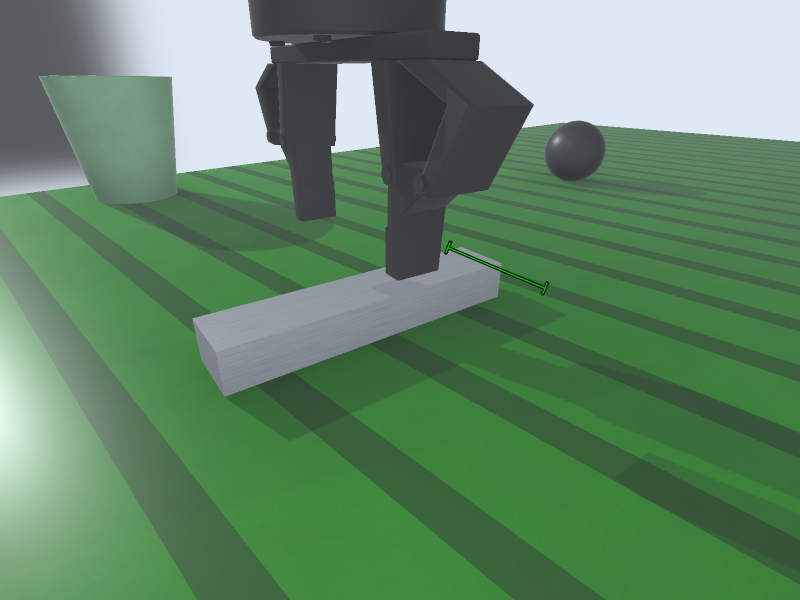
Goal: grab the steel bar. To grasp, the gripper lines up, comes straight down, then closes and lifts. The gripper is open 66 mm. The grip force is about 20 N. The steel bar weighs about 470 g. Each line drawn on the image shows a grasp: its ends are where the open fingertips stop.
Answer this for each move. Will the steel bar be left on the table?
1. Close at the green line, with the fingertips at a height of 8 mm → Yes.
